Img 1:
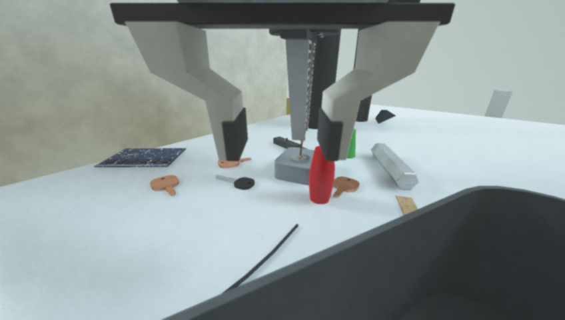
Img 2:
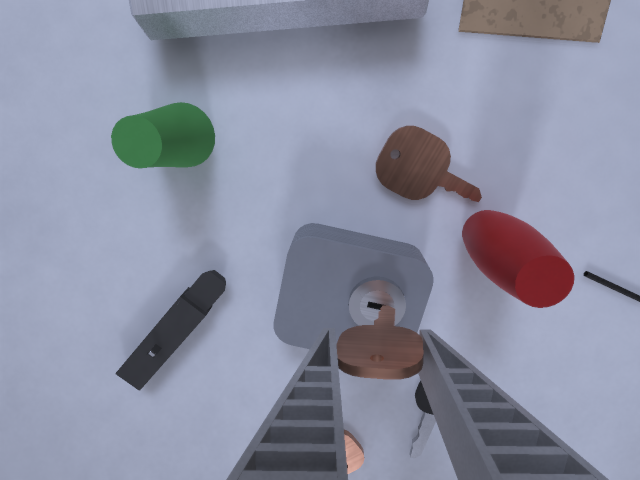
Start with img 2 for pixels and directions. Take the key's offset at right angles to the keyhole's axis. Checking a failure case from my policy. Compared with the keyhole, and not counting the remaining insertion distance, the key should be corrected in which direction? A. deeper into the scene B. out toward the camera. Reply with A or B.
B
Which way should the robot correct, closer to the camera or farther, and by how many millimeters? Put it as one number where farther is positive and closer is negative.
-1 mm
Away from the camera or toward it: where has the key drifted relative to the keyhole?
Away from it
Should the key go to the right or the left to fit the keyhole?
It should go to the left.
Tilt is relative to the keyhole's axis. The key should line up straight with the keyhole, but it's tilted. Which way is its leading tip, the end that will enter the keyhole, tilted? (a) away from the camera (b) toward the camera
a
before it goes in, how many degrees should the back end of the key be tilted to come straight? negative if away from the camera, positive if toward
-5°
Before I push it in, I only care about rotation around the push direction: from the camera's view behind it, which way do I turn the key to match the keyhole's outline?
Clockwise
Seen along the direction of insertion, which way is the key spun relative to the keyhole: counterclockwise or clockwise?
It's spun counterclockwise.
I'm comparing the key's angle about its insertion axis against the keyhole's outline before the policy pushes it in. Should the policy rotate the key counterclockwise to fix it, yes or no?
No.
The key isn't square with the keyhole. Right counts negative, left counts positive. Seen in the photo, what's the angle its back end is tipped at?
9°
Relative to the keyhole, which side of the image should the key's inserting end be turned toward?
Left
